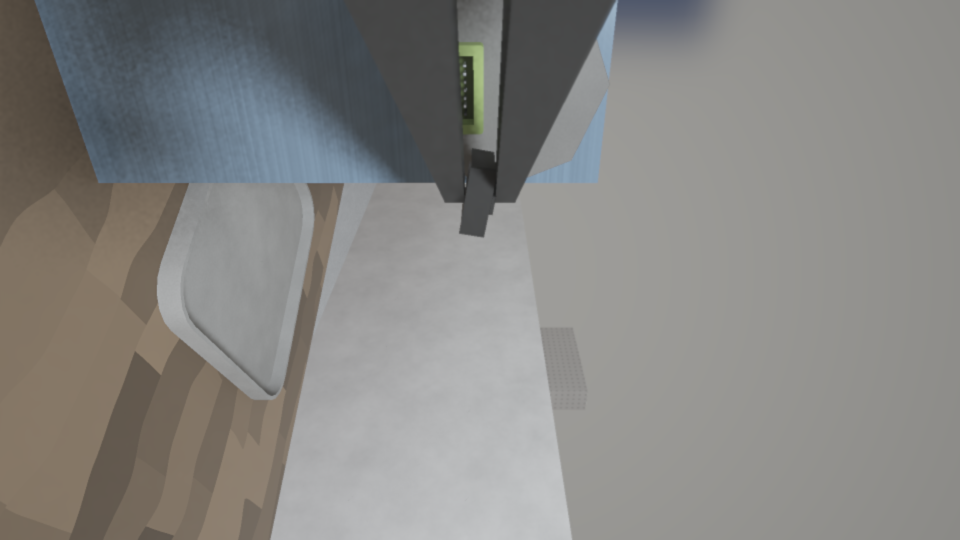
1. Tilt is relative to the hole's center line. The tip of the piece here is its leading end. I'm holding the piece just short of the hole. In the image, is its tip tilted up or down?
Up
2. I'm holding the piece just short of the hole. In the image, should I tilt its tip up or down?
Down
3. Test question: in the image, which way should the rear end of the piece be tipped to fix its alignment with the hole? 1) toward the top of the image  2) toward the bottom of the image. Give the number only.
1
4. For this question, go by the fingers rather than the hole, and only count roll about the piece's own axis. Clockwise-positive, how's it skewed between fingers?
+10°
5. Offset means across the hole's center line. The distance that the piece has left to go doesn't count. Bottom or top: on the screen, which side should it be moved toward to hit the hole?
top
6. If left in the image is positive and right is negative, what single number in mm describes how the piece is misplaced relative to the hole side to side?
-5.4 mm
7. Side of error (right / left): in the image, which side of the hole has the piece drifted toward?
Right
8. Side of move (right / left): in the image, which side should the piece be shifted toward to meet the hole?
Left
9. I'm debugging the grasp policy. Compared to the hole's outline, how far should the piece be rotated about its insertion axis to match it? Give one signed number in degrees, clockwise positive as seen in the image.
-10°
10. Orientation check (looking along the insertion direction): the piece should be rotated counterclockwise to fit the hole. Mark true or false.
True
